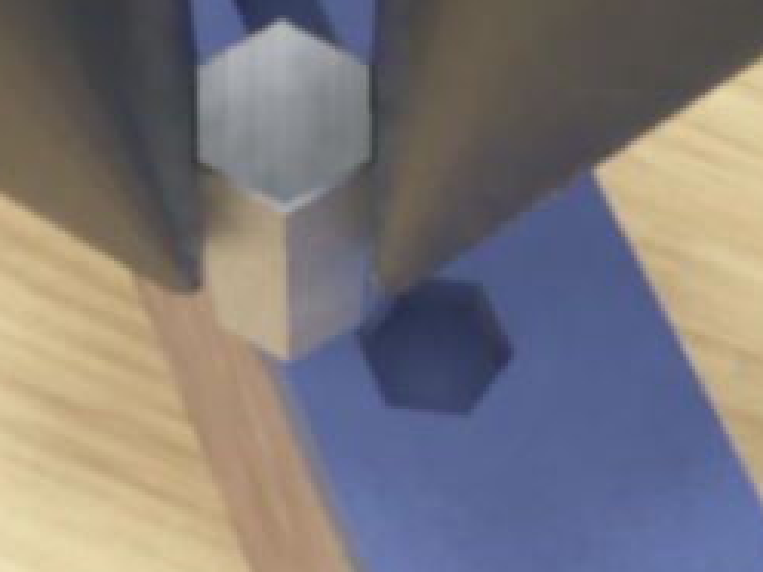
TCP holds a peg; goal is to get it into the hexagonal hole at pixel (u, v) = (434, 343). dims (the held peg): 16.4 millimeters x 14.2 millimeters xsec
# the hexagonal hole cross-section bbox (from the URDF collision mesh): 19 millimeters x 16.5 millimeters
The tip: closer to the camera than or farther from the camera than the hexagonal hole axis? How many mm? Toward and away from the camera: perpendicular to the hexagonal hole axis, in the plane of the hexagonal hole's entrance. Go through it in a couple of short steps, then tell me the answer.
Tip at [288, 286], hexagonal hole at [434, 343]
Gap along the axis ≈ 27.8 mm
Pushed straight in, it lands at [290, 356]
Its miss has a component of 31.5 px closer to the camera
Scale that way ≈ 8.23 px/mm
Offset = 31.5 / 8.23 = 3.8 mm
=> closer, 3.8 mm
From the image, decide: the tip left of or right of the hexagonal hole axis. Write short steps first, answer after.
Tip at [288, 286], hexagonal hole at [434, 343]
Gap along the axis ≈ 27.8 mm
Pushed straight in, it lands at [290, 356]
Its miss has a component of 141.4 px left
Scale that way ≈ 8.53 px/mm
Offset = 141.4 / 8.53 = 16.6 mm
=> left
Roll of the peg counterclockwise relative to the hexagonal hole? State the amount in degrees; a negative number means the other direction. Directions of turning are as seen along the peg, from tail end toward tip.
-22
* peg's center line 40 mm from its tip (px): [284, 137]
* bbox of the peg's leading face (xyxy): [223, 220, 353, 353]
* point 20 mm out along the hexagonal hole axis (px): [448, 294]
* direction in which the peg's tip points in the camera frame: [0.02, 0.34, 0.94]
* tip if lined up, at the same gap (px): [454, 271]
